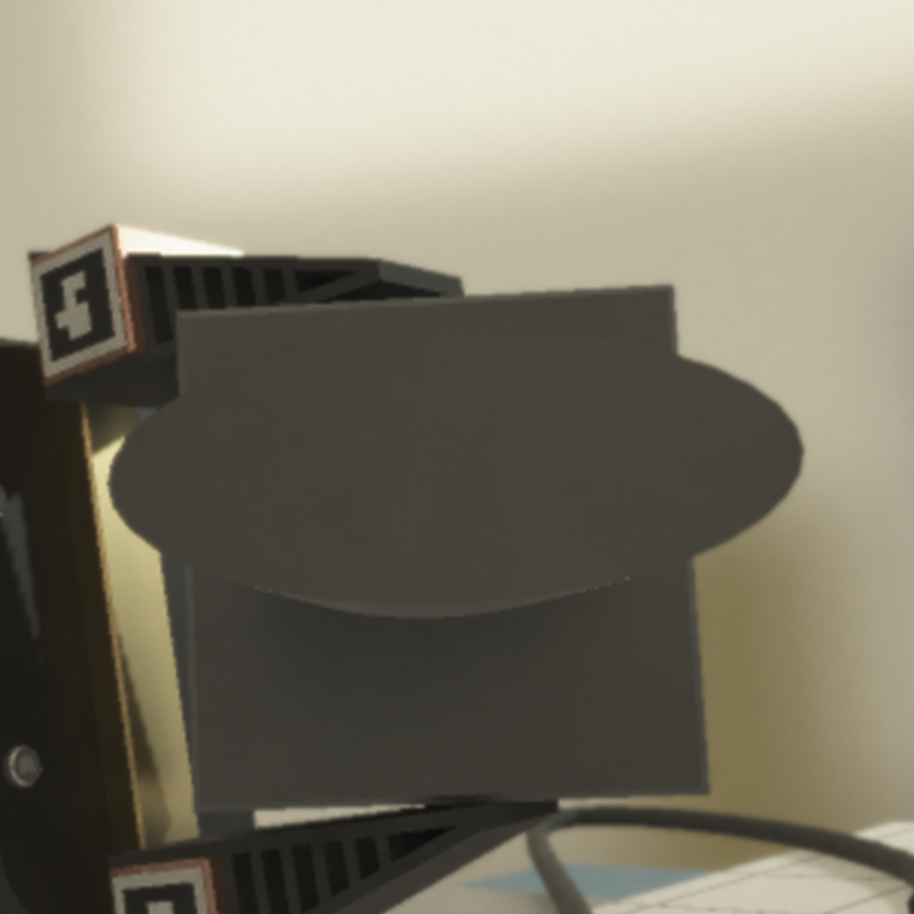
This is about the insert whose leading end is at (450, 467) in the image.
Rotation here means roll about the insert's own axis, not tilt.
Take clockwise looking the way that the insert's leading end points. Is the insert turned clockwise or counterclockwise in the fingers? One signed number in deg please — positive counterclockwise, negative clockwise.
7

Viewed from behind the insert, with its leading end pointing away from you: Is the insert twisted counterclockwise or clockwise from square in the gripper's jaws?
counterclockwise

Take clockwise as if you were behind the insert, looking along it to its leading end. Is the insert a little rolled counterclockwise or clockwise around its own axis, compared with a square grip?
counterclockwise
